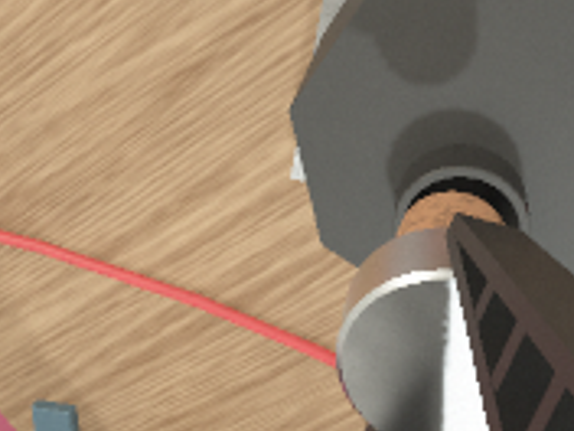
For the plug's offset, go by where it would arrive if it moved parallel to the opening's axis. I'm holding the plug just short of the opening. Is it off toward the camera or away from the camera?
It's off toward the camera.
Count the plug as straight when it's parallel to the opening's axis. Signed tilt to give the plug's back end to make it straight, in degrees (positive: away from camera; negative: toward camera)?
-2.1°
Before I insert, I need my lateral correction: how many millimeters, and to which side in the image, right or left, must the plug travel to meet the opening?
1.8 mm, right
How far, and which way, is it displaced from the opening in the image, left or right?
1.8 mm left
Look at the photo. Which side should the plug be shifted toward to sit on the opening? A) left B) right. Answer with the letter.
B
